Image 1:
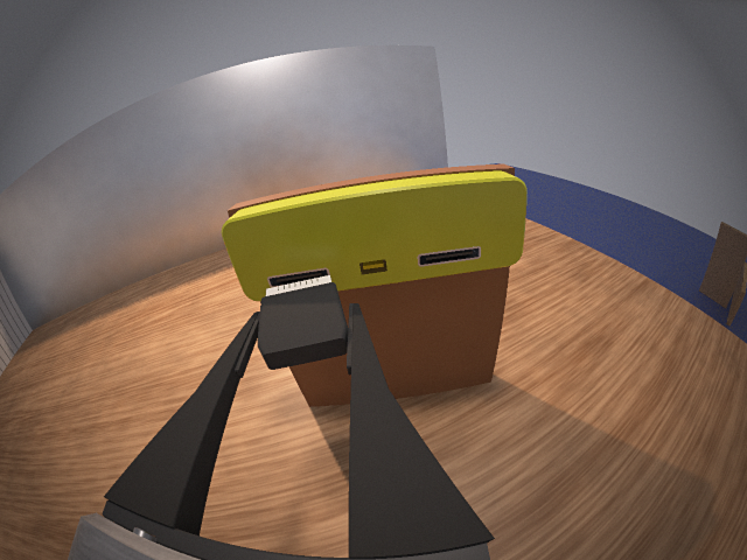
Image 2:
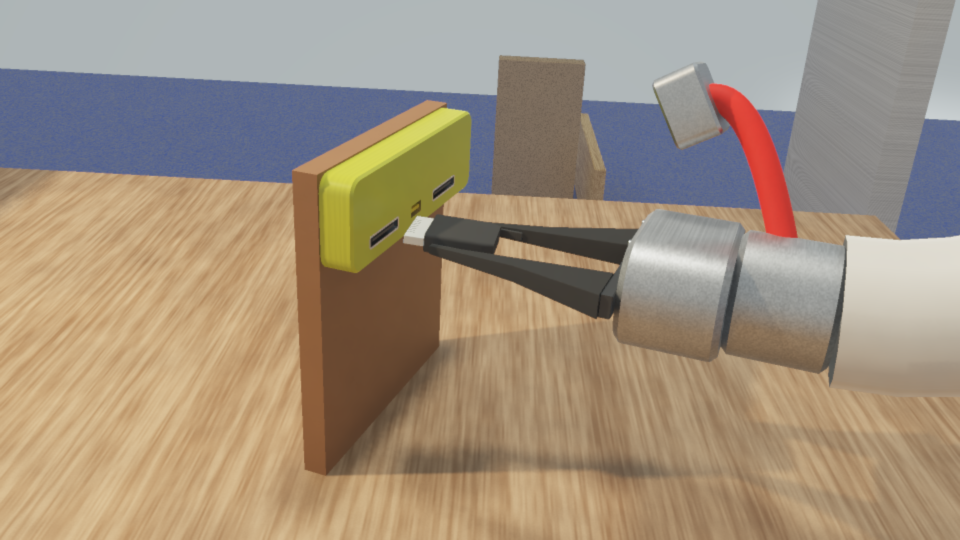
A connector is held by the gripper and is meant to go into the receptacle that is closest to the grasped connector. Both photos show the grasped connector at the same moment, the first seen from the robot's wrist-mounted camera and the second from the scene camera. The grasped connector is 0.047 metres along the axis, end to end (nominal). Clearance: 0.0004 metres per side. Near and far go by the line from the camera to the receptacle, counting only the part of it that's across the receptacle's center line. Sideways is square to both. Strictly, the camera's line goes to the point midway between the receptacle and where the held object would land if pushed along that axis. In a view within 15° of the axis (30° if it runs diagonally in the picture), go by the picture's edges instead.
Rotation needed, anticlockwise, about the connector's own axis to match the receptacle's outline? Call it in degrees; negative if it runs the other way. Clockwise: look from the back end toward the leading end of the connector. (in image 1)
3
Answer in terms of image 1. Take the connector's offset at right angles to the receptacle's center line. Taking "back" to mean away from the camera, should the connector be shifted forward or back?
back
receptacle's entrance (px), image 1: (298, 278)
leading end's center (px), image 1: (298, 285)
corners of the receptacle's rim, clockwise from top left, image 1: (268, 278), (326, 269), (328, 278), (271, 286)
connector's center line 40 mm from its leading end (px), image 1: (303, 342)
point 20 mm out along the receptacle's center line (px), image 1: (290, 299)
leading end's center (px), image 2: (410, 229)
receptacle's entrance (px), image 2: (384, 232)
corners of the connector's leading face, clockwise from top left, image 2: (417, 215), (416, 223), (403, 243), (403, 235)
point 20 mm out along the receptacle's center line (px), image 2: (418, 239)
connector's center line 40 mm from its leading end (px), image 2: (484, 240)
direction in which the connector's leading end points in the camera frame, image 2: [-0.98, -0.16, 0.09]
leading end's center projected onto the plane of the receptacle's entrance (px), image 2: (387, 224)
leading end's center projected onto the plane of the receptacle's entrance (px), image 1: (303, 272)
